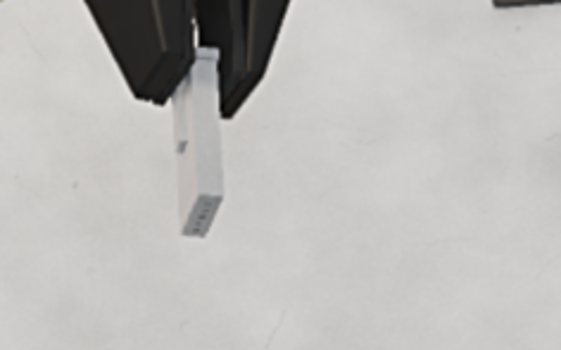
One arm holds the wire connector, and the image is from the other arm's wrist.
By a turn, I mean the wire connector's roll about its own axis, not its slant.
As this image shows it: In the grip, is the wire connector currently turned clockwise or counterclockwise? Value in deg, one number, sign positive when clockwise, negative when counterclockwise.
-11
